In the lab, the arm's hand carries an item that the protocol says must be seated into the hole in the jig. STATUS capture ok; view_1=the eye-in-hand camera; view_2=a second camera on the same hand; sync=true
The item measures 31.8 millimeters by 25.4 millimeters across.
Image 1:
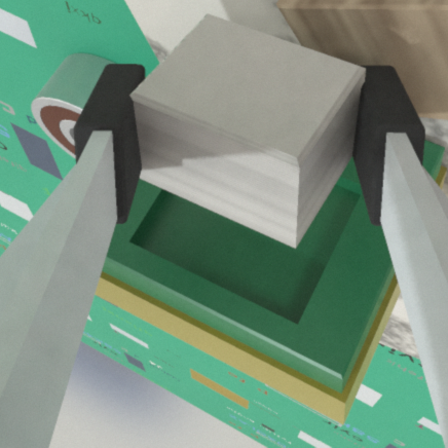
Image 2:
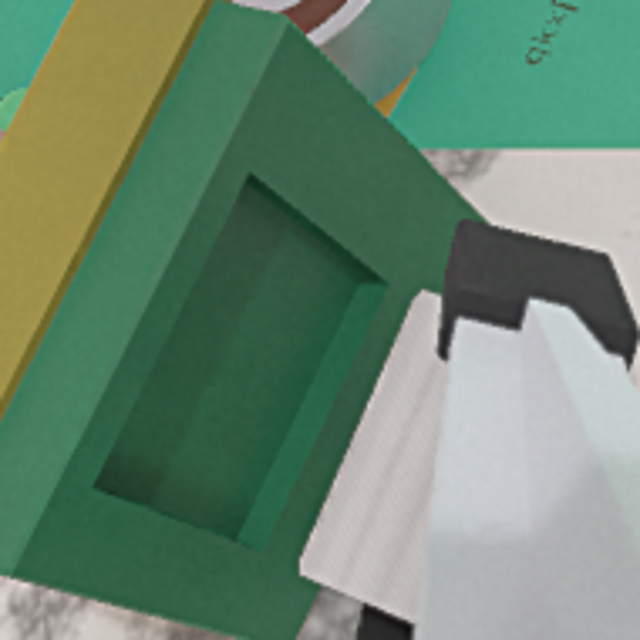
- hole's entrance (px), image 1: (247, 213)
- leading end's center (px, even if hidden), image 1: (249, 167)
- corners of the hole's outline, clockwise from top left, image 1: (205, 120), (364, 186), (297, 324), (128, 241)
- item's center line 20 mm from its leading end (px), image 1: (248, 89)
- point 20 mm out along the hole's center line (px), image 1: (239, 169)
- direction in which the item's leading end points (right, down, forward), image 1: [0.01, 0.73, 0.68]
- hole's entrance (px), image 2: (256, 375)
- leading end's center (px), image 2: (390, 453)
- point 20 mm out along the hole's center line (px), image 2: (383, 428)
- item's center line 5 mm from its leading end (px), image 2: (429, 468)
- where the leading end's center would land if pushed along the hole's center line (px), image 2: (250, 393)
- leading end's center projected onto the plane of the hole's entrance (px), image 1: (258, 216)
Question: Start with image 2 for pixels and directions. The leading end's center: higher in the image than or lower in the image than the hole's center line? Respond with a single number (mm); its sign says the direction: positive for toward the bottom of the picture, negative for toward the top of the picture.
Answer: +2.3
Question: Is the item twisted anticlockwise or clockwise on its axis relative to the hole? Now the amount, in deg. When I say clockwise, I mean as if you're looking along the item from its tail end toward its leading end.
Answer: clockwise, 1 deg
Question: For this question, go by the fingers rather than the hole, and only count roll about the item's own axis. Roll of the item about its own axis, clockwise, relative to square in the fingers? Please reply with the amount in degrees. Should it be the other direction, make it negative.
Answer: +29
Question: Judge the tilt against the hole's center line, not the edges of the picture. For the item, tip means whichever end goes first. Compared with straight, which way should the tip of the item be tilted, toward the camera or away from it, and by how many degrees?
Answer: Away from the camera, 13°
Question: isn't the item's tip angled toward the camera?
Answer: yes
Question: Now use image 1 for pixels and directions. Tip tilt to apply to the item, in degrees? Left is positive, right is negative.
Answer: -6°
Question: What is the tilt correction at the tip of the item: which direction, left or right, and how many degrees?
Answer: Right, 6°
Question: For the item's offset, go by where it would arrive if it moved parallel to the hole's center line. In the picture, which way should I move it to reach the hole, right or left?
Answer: left
